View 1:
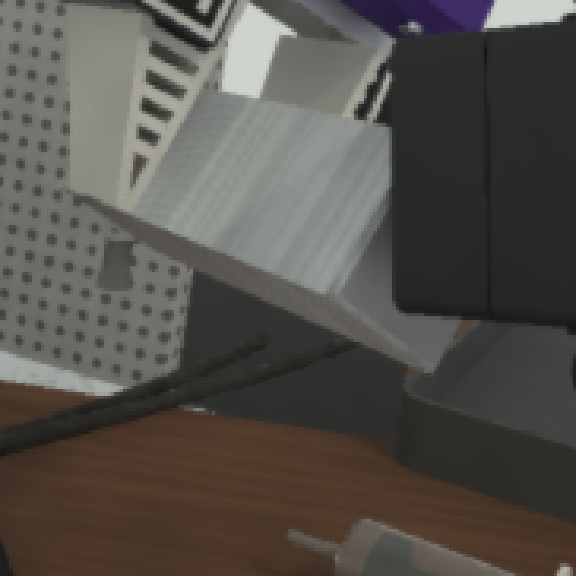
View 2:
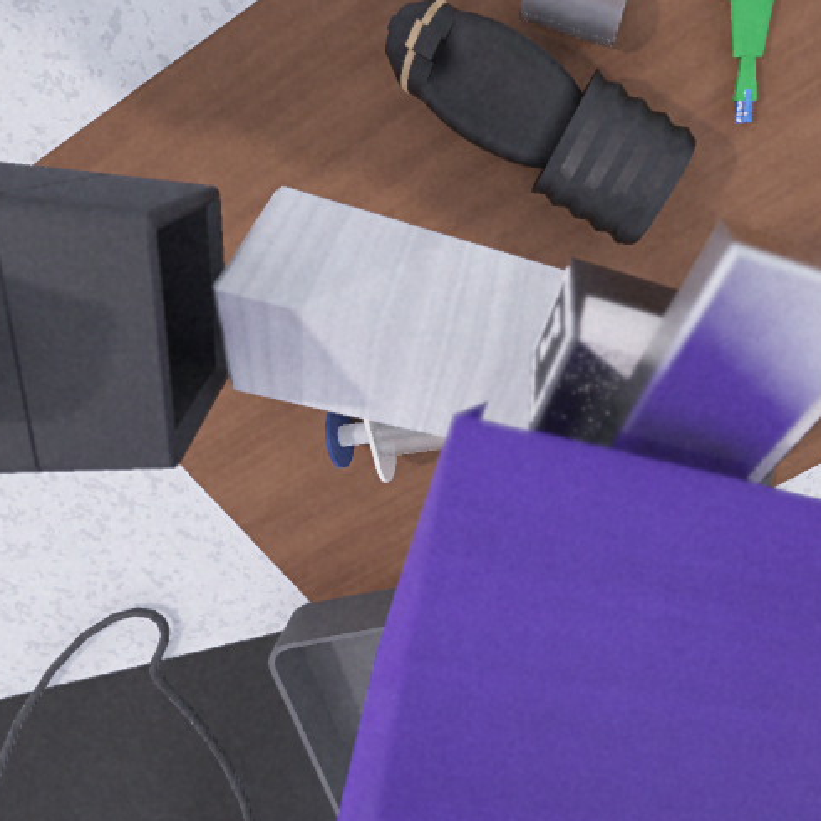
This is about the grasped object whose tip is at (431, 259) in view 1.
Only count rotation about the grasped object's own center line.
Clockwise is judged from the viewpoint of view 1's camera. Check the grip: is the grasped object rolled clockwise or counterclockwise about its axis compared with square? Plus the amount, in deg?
Clockwise, 11 degrees

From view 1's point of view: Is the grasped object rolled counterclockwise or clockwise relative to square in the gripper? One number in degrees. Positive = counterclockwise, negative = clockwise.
-11

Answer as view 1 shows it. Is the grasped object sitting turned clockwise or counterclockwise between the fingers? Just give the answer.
Clockwise

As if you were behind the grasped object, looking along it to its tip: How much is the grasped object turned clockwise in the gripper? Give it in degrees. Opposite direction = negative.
-11
